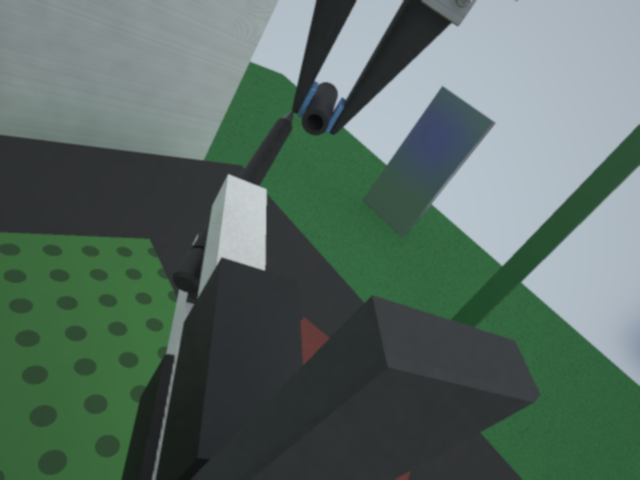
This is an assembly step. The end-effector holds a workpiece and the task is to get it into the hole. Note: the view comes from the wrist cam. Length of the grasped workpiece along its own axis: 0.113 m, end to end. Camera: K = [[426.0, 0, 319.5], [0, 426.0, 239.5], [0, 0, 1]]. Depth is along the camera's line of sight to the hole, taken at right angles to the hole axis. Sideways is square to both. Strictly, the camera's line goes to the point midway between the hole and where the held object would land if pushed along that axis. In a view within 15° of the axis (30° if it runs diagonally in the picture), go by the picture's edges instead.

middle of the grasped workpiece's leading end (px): [293, 110]
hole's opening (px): [314, 122]
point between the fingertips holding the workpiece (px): [223, 225]
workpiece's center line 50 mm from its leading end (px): [259, 164]
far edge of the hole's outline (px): [311, 129]
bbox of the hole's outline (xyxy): [306, 114, 323, 130]
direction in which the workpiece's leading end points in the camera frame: [0.20, -0.62, 0.76]
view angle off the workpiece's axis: 27 degrees
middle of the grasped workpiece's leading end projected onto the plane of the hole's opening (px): [293, 110]
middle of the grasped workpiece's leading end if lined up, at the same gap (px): [314, 122]
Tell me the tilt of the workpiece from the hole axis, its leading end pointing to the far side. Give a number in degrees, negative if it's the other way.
-3
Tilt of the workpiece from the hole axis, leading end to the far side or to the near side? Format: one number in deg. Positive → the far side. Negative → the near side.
-3
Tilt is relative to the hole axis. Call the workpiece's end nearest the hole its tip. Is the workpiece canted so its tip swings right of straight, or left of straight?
Right
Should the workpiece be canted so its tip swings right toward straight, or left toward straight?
Left
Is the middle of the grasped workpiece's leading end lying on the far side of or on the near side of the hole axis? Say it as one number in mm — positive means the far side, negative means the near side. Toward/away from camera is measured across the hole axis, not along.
-0.4
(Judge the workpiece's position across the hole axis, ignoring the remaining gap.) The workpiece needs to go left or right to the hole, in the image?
Right
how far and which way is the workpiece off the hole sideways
11.1 mm left
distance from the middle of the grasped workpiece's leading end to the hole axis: 11.1 mm
